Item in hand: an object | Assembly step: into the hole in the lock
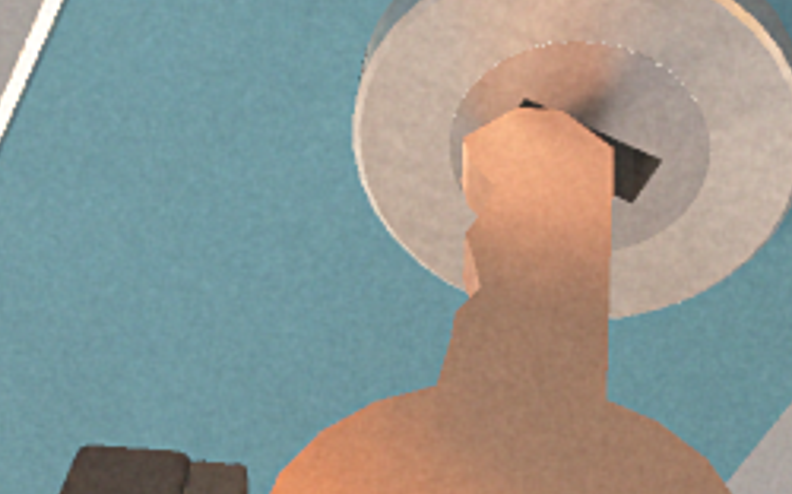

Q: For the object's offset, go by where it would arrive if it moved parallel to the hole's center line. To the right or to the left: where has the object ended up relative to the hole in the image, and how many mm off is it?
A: To the left, 2.2 mm

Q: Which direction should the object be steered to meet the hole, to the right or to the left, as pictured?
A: It should be steered to the right.

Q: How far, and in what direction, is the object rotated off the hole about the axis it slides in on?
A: 23.9 degrees counterclockwise

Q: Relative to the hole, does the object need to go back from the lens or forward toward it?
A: Back from the lens, 1.3 mm.

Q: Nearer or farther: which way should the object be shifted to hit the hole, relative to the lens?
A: Farther
